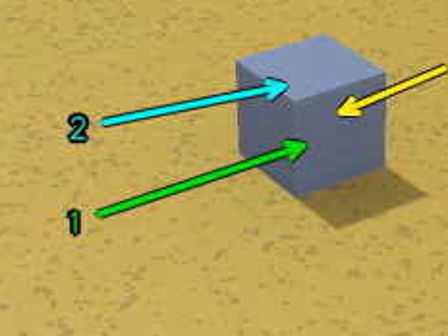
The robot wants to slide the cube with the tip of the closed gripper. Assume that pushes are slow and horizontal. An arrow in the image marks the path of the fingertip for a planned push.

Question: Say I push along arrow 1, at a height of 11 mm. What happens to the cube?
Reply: It slides, and turns counterclockwise by about 20° (seen from above).
